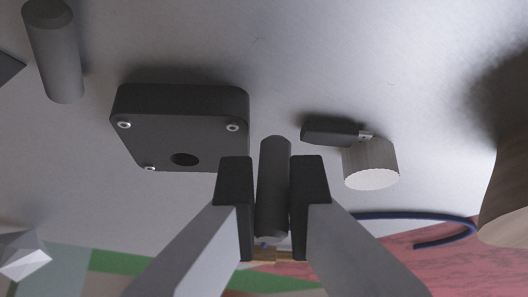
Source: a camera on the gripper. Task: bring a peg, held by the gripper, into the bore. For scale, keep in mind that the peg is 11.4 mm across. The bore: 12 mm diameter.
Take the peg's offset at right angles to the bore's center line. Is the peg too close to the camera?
Yes.
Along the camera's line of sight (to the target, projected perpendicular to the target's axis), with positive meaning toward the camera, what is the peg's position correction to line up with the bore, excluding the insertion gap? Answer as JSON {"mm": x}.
{"mm": -21.9}
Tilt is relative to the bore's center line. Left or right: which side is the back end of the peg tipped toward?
Left
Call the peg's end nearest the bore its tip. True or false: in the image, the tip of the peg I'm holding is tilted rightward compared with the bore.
True
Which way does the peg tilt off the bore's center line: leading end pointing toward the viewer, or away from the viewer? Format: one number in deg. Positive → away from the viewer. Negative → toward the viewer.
-0.6
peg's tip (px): (276, 140)
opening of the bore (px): (184, 159)
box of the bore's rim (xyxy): [169, 153, 199, 166]
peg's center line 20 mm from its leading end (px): (273, 190)
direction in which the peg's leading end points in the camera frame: [0.07, -0.87, 0.49]
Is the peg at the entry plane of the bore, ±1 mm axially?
yes
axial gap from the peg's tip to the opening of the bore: 0.4 mm
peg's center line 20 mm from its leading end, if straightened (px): (276, 191)
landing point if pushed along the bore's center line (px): (276, 139)
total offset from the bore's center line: 41.2 mm
